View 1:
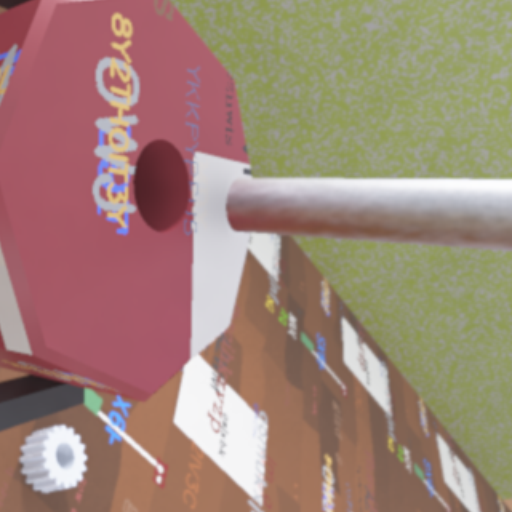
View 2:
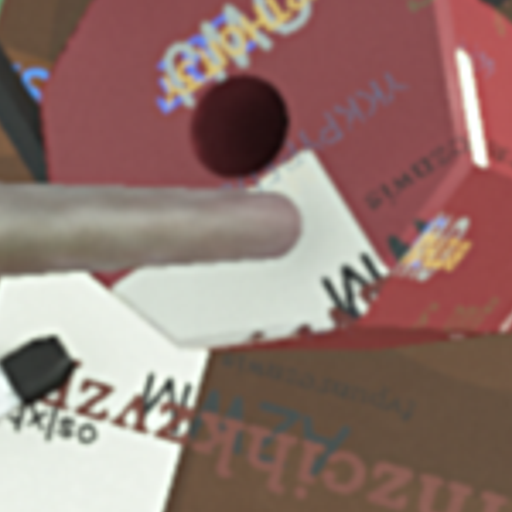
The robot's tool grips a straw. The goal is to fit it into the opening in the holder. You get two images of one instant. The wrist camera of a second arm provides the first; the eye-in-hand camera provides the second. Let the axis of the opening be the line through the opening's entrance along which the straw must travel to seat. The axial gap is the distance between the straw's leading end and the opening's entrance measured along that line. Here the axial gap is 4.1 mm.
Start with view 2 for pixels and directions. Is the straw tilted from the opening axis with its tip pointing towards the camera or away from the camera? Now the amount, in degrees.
0°
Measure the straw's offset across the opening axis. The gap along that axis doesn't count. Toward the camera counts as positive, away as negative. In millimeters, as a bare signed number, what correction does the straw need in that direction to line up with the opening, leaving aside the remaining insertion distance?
-9.7
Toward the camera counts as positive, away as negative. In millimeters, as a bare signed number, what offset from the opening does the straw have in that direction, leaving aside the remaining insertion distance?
9.7
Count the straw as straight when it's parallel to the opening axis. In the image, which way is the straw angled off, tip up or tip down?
Tip up
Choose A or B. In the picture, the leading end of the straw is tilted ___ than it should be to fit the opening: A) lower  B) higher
B
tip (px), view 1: (238, 205)
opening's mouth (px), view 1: (163, 186)
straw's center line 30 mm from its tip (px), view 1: (457, 213)
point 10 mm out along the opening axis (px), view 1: (222, 181)
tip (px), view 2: (269, 225)
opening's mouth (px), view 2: (238, 126)
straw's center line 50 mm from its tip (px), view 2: (47, 230)
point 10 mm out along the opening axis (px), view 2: (204, 116)
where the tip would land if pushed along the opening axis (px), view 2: (282, 227)
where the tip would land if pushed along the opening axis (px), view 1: (216, 205)
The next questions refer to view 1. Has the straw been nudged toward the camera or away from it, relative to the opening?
Away from it
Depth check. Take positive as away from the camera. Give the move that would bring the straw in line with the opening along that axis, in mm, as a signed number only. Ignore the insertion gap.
-14.2
